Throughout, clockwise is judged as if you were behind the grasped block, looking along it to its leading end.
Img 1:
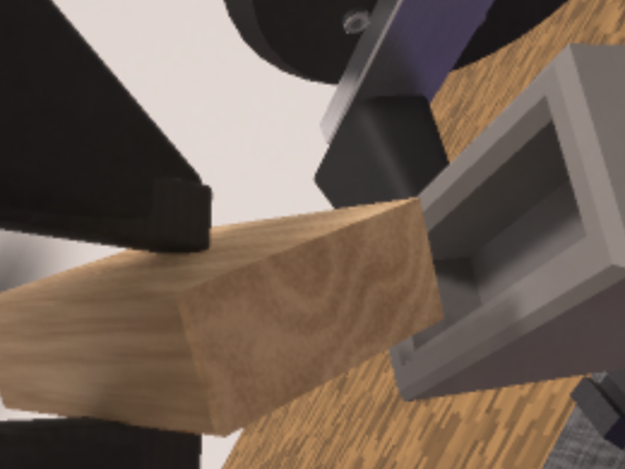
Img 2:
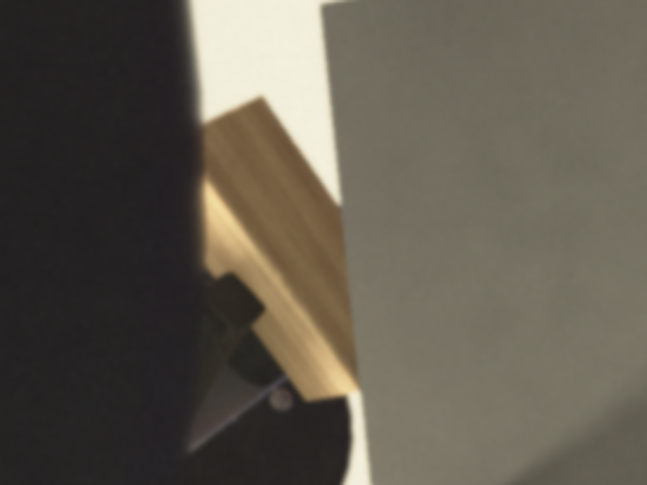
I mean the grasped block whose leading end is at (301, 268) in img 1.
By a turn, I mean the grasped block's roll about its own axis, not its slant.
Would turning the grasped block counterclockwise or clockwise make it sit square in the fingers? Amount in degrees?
2 degrees clockwise
